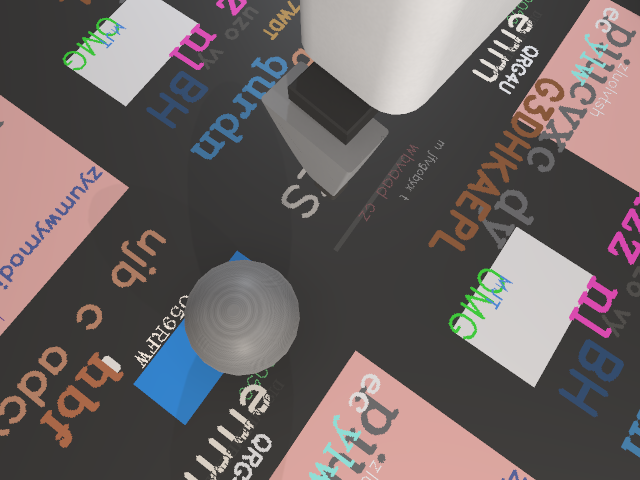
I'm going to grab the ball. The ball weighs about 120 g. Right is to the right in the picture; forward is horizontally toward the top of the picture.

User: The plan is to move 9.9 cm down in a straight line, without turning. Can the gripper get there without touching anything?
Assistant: Yes
